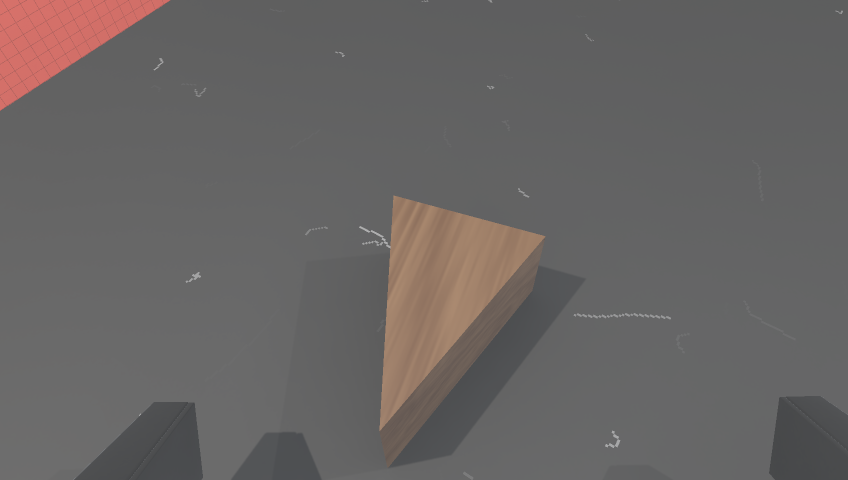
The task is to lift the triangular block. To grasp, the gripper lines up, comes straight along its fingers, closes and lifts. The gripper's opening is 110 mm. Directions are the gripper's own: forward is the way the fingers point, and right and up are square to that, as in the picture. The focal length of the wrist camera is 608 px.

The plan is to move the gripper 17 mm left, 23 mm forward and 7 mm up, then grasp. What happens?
It's held firmly, and lifts cleanly.

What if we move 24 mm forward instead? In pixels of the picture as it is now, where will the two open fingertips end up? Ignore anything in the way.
(237, 382) and (716, 378)

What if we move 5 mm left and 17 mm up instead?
(161, 360) and (754, 354)
